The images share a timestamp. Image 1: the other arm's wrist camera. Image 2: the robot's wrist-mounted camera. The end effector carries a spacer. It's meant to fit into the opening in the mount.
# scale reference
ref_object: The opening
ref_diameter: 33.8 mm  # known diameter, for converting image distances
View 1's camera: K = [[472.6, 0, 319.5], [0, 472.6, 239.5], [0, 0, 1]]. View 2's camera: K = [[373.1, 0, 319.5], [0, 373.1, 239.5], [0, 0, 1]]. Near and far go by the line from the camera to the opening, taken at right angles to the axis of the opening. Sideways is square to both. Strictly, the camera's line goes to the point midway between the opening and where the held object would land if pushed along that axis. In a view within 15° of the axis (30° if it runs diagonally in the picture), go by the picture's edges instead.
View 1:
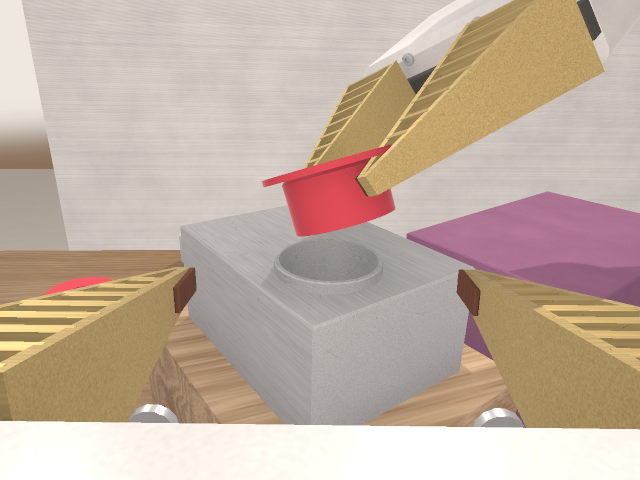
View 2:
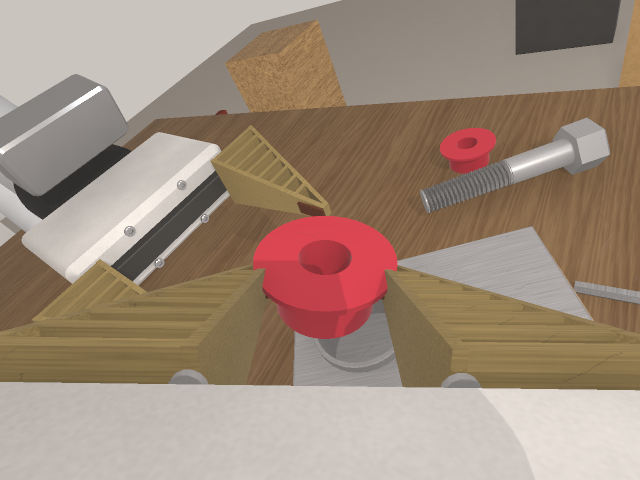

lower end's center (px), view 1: [345, 221]
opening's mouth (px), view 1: [328, 258]
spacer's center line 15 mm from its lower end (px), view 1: [332, 175]
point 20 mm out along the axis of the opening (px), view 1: [330, 202]
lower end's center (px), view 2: [324, 299]
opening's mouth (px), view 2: [359, 318]
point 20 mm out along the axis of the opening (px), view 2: [342, 285]
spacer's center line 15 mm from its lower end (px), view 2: [324, 266]
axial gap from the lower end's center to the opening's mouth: 16 mm
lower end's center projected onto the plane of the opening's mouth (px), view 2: [339, 323]
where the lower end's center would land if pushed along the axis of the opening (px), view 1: [343, 266]
